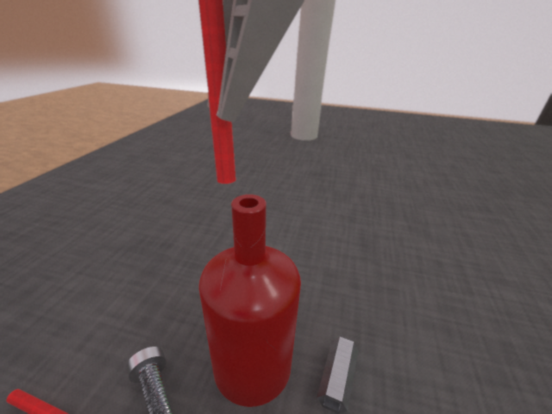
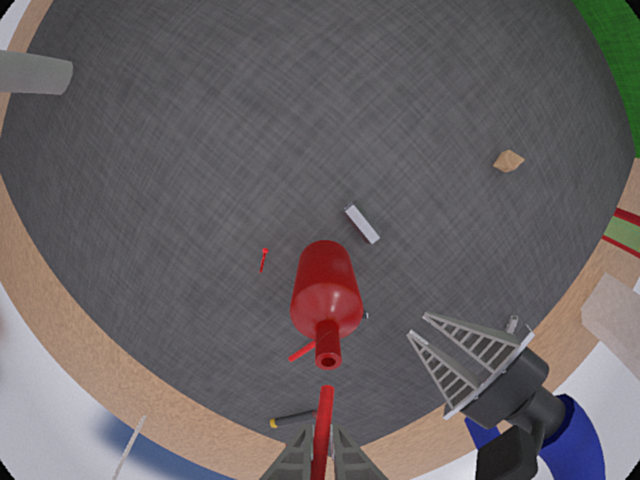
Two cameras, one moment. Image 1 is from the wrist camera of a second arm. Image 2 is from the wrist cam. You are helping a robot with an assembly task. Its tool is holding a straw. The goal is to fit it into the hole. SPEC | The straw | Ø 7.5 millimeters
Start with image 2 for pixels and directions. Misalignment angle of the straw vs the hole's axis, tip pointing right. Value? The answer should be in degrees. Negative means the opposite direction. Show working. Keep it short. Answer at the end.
Tip at (327, 388)
50 mm back along its center line: (316, 471)
If it were straight, that would be at (329, 472)
The difference has a component of 12.6 px left
At about 2.35 px/mm, that's 12.6 / 2.35 = 5.4 mm
Its rear end leans asin(5.4 / 50) = 6° that way, so its tip points right
Answer: 6

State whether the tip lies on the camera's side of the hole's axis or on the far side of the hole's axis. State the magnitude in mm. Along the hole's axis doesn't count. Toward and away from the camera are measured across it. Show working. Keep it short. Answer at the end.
Image 2: tip at (327, 388), hole at (328, 362)
Image 1: tip at (226, 180), hole at (248, 202)
Let g be the gap along the axis, d the offset away from image 2's camera, and s the offset to the right in image 2
s ≈ -0.9 mm
In image 2 it looks 15.7 mm out along the axis: 0.75 g + 0.66 d = 15.7
In image 1 it looks 9.3 mm out along the axis: 0.85 g - 0.22 d - 0.48 s = 9.3
Solving: g = 12.8 mm, d = 9.2 mm
Answer: Far side, 9.2 mm

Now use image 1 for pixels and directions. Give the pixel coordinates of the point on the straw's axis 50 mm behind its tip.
(213, 36)

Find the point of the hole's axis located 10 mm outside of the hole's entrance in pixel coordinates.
(248, 182)

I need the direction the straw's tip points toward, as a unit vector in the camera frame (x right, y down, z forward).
[0.00, 0.88, 0.47]

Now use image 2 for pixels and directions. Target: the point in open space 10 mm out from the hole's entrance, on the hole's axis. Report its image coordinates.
(328, 375)

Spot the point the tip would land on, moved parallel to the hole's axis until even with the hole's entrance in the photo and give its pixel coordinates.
(327, 372)

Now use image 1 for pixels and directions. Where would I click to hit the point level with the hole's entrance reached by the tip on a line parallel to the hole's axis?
(228, 206)
